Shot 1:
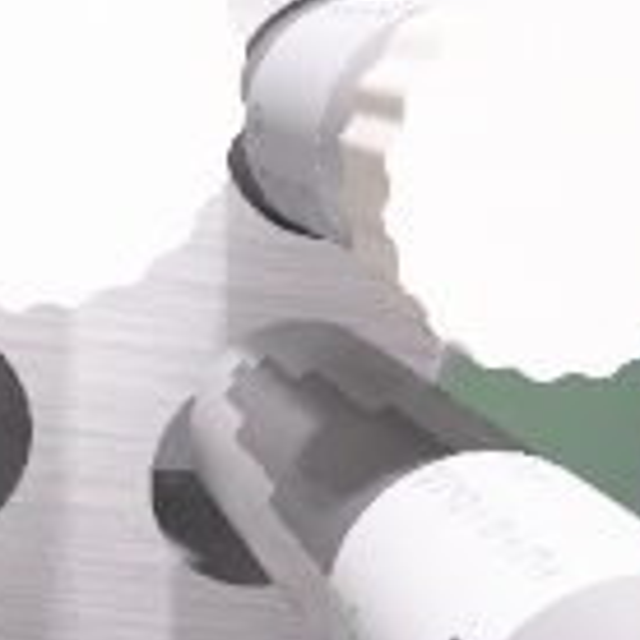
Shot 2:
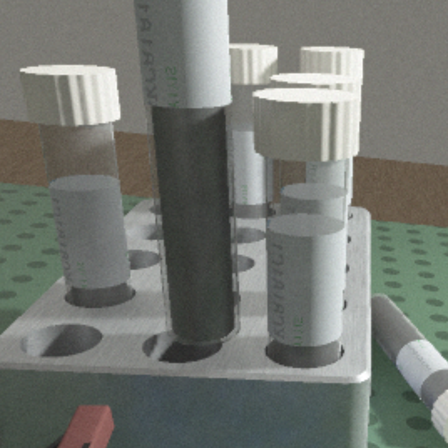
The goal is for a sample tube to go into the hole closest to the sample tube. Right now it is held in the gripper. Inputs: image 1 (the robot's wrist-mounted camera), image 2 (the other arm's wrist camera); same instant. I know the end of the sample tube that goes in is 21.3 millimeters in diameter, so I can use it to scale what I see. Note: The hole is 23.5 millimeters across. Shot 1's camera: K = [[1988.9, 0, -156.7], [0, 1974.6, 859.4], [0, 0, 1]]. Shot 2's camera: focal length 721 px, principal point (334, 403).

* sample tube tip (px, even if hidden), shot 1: (293, 424)
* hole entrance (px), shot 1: (262, 478)
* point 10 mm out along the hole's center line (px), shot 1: (281, 501)
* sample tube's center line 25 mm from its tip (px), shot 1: (351, 480)
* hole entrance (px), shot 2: (182, 345)
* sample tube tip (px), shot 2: (203, 332)
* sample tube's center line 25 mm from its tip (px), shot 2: (198, 249)
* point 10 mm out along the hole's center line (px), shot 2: (179, 314)
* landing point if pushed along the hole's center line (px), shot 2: (205, 347)
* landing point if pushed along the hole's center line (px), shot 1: (283, 415)
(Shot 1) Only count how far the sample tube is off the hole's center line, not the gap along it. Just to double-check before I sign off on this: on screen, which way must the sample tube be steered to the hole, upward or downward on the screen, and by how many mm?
Downward, 6.7 mm
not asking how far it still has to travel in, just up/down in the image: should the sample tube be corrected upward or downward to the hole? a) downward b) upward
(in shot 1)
a
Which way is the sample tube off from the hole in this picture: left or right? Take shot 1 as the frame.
right
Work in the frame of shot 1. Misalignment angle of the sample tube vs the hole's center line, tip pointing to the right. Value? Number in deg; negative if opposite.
0
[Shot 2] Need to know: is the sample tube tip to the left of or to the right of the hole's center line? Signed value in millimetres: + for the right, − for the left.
6.5
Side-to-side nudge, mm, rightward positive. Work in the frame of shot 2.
-6.5 mm
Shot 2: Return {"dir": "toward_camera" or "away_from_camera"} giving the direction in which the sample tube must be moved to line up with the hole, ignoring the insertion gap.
{"dir": "away_from_camera"}
